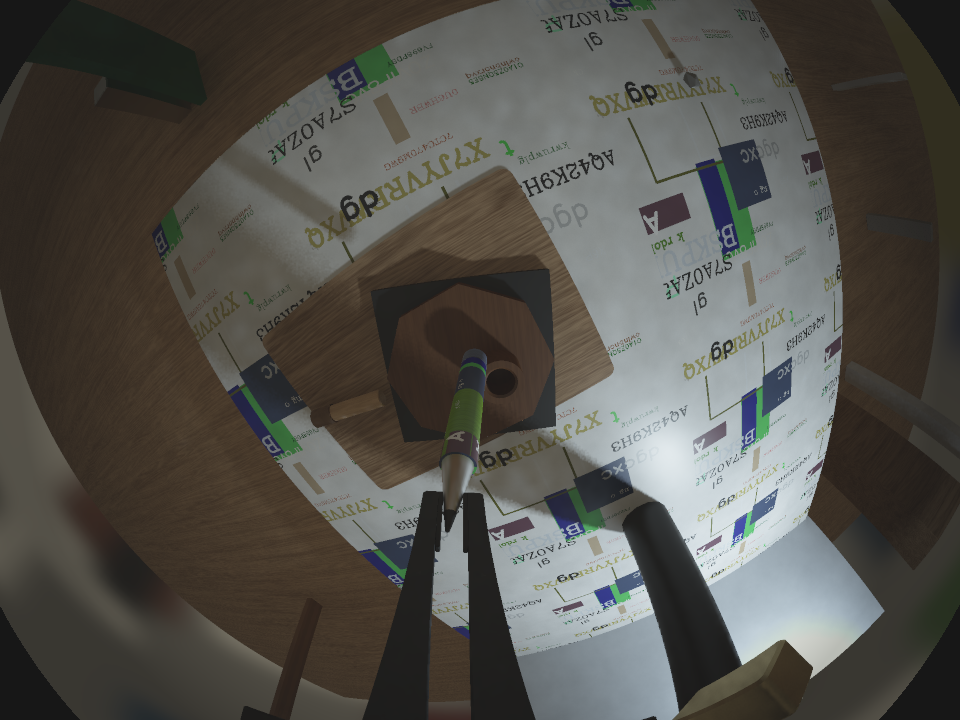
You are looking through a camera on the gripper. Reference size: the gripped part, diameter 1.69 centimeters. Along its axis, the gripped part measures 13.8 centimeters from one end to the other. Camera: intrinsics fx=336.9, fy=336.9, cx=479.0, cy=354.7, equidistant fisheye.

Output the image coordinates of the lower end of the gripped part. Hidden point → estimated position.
[474, 359]

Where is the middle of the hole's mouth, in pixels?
[500, 383]

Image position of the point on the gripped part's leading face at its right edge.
[485, 358]

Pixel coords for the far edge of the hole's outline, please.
[502, 396]

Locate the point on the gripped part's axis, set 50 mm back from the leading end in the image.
[468, 399]

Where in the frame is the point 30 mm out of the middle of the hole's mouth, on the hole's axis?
[504, 401]

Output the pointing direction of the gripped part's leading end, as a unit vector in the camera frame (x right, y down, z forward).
[0.06, -0.45, 0.89]

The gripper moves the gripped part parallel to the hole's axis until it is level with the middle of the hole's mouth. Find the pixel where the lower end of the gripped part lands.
[474, 351]

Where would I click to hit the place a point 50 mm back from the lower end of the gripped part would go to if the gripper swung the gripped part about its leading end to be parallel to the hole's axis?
[475, 390]

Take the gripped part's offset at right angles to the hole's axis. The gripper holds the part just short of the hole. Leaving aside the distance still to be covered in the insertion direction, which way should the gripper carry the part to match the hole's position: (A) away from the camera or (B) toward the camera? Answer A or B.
A

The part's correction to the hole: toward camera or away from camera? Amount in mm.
Away from camera, 28.4 mm.

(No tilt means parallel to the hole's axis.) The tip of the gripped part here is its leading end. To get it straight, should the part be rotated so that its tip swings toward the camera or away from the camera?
Away from the camera

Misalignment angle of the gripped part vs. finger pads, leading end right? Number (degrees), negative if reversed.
5

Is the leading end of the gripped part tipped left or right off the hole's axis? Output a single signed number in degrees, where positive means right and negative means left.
6
